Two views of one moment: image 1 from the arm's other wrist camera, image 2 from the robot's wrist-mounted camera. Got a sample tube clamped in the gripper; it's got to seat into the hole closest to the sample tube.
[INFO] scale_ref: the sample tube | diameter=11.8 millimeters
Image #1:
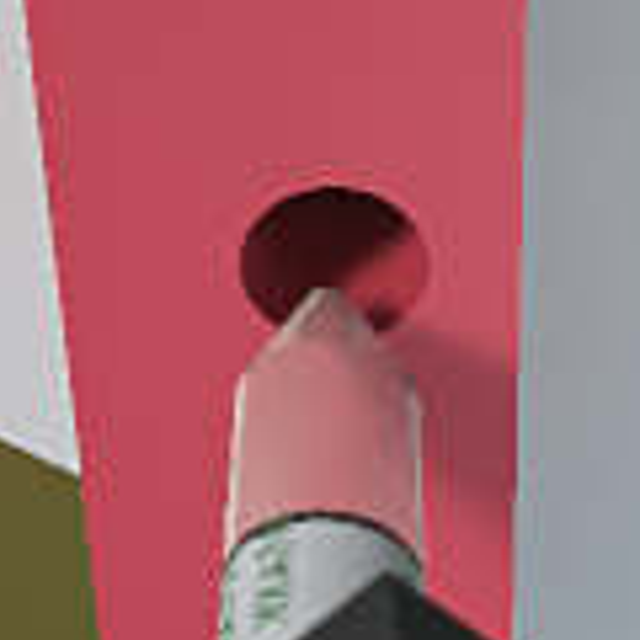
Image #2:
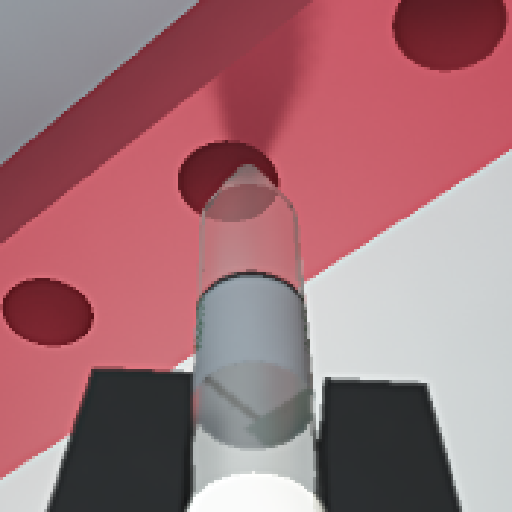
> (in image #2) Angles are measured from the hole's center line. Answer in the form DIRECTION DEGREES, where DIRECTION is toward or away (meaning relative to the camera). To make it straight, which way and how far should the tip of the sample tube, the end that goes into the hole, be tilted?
toward 2

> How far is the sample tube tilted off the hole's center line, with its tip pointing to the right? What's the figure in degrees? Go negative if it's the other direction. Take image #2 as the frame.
-2

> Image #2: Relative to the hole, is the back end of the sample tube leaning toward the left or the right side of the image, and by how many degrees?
Toward the right side, 2 degrees

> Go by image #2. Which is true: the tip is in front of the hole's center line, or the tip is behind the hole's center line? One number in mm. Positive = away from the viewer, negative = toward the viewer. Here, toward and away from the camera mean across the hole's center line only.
-2

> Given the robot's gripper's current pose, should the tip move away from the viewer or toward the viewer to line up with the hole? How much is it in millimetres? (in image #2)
away, 2 mm

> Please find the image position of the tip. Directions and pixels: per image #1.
x=327, y=304

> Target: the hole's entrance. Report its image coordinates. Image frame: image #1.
x=333, y=266

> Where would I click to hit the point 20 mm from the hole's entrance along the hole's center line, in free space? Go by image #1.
x=331, y=457

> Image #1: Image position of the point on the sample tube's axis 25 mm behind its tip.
x=323, y=568

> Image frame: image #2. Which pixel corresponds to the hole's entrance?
x=228, y=182

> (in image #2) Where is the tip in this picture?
x=247, y=173

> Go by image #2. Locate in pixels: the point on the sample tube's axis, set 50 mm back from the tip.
x=255, y=496

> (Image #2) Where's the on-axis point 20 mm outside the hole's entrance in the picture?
x=221, y=289

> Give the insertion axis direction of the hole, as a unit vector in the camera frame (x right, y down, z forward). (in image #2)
[0.08, -0.53, 0.85]

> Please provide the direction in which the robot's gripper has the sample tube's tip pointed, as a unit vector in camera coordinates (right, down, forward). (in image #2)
[0.04, -0.50, 0.86]

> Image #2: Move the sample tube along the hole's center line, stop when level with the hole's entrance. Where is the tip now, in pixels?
x=247, y=172

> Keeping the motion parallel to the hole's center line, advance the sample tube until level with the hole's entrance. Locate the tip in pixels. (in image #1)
x=327, y=302

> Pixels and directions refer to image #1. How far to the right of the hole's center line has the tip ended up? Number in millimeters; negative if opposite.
0

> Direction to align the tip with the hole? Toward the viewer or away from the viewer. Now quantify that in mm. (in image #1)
toward, 3 mm

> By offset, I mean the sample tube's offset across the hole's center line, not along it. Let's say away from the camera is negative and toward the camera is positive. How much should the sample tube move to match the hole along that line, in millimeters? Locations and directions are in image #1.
+3 mm

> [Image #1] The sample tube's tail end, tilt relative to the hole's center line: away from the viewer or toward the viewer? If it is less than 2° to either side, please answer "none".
away

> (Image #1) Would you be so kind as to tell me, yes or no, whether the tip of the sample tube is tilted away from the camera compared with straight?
No
